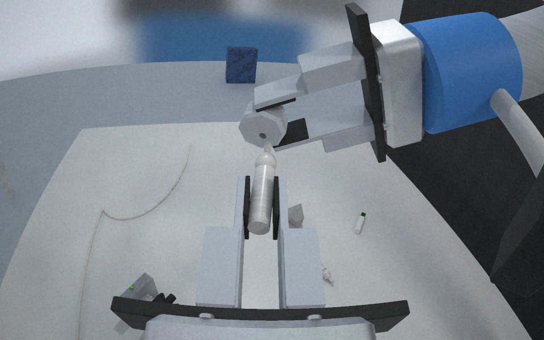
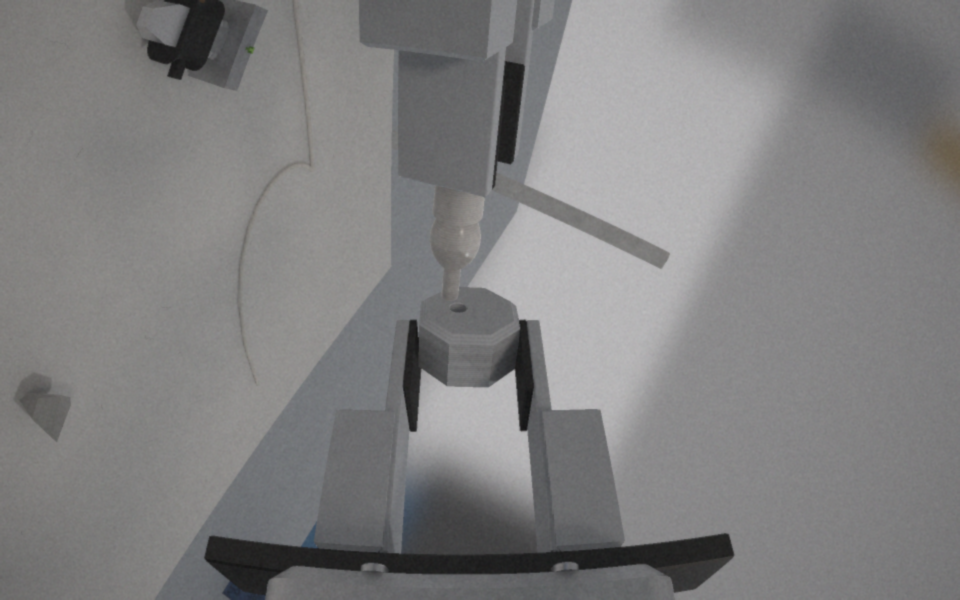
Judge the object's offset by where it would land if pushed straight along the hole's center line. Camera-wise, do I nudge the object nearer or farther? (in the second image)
farther

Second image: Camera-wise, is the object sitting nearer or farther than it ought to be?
nearer

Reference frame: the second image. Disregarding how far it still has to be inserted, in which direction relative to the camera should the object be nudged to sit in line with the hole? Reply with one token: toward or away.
away

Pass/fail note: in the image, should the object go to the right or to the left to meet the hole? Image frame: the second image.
To the right

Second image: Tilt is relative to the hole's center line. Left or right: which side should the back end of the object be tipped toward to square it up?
Left

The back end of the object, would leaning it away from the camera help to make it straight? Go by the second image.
Yes
